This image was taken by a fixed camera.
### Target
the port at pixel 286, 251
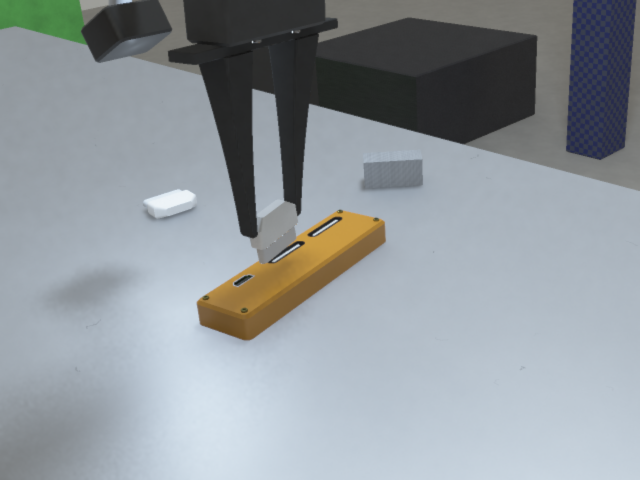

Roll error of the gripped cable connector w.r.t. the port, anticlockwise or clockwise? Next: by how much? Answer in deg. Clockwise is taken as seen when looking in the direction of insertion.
0 deg
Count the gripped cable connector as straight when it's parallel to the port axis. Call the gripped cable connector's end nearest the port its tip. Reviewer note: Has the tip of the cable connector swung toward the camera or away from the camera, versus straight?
The tip has swung 5° away from the camera.
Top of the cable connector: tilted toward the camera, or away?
Toward
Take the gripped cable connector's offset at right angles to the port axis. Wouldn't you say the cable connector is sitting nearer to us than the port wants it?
Yes
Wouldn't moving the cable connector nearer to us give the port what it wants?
No
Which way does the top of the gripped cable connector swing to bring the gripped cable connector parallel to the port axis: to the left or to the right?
Right
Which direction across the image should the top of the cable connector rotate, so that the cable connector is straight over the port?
Right
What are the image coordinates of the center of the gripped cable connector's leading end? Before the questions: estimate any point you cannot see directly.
[278, 250]
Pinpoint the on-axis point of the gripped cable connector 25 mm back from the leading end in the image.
[271, 215]
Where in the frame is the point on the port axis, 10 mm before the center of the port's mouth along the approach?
[284, 238]
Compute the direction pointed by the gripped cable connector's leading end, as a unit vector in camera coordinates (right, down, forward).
[0.14, 0.85, 0.51]
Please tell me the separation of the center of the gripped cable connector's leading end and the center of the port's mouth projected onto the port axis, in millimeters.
13 mm
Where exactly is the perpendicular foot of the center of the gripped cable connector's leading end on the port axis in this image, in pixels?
[284, 233]
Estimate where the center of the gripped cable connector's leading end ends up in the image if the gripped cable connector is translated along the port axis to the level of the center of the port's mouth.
[280, 268]
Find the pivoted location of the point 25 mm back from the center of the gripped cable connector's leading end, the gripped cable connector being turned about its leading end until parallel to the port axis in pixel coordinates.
[274, 213]
